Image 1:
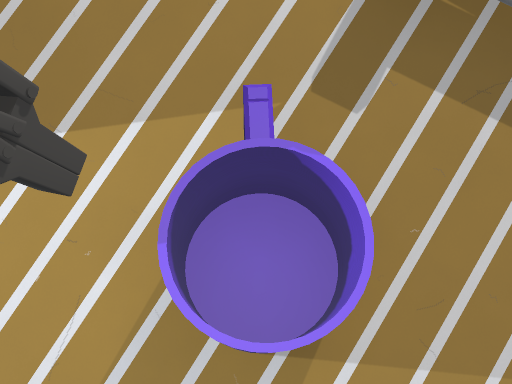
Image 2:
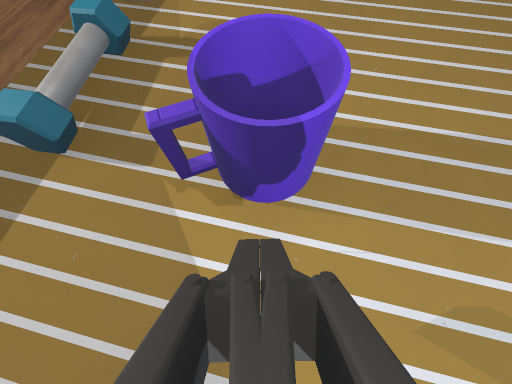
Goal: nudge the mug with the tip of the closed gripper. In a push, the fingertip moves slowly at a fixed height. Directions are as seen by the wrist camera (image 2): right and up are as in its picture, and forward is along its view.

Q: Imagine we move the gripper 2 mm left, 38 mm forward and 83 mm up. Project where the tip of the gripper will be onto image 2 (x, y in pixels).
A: (256, 112)

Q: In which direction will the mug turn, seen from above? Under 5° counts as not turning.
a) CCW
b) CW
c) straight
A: c
